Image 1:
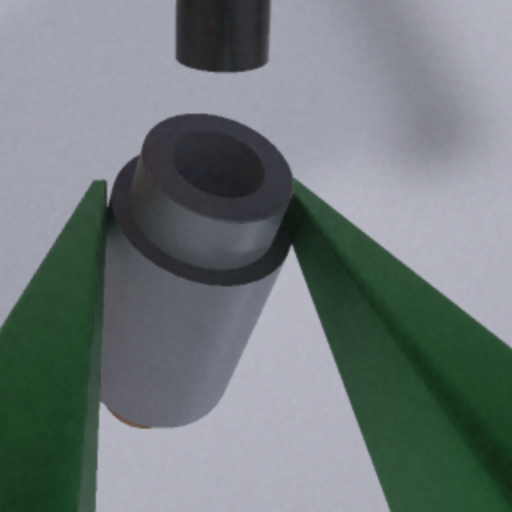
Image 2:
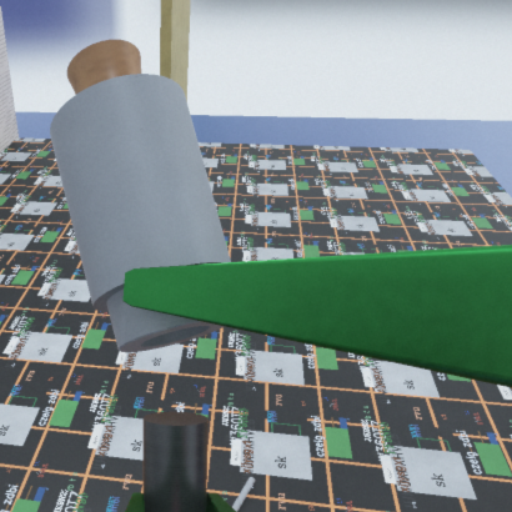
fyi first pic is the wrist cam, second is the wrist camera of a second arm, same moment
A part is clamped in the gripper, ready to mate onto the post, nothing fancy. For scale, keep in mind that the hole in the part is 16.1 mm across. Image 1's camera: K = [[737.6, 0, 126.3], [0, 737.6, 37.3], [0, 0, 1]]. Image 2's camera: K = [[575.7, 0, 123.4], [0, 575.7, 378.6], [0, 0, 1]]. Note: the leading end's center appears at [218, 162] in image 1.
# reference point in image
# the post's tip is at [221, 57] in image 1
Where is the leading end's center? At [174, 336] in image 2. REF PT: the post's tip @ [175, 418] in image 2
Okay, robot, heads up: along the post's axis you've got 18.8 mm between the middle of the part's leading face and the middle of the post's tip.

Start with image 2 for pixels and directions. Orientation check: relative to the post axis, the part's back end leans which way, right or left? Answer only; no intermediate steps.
left
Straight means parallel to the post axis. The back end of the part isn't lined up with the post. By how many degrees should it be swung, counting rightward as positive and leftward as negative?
+15.3°
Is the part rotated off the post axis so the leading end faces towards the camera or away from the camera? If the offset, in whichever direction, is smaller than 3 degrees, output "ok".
towards
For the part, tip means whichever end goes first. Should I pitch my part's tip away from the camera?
Yes.
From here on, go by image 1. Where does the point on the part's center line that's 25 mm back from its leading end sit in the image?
[184, 260]
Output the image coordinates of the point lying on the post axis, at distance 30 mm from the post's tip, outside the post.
[217, 222]
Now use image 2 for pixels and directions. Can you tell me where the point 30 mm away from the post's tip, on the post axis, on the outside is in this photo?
[177, 286]
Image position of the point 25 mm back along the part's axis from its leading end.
[147, 232]
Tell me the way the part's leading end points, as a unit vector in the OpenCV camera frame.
[0.24, 0.97, -0.10]
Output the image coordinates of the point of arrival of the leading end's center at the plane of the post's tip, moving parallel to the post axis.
[173, 418]
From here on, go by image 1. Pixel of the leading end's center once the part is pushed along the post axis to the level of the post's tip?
[221, 56]
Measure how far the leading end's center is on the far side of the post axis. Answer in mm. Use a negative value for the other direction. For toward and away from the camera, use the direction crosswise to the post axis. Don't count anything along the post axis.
0
